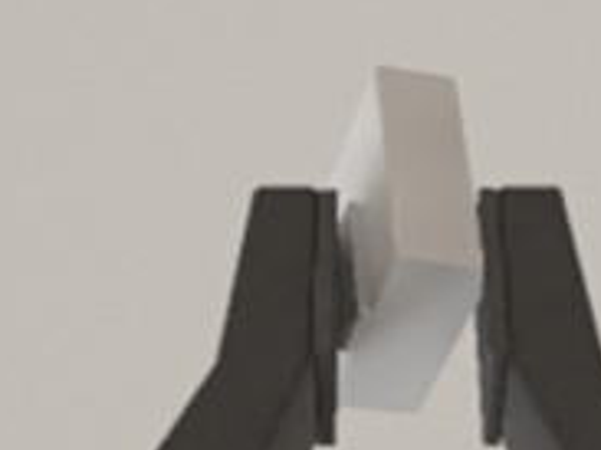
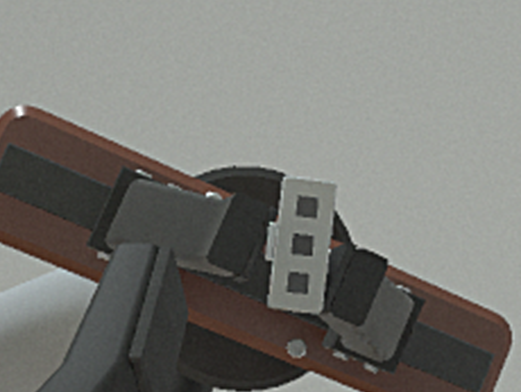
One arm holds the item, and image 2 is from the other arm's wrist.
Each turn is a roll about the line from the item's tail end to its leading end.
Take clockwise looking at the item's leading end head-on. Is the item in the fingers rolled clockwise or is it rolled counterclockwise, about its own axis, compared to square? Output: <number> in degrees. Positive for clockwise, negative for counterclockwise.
-17
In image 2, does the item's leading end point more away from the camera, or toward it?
Toward
